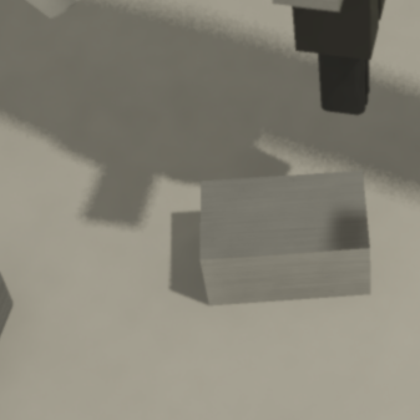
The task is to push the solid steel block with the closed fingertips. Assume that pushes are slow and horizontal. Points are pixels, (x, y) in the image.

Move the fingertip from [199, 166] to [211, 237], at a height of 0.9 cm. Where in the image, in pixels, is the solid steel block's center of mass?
[286, 238]

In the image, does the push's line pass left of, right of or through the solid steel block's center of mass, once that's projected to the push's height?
Left of it

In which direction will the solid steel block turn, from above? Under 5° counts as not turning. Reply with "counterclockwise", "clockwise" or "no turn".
counterclockwise
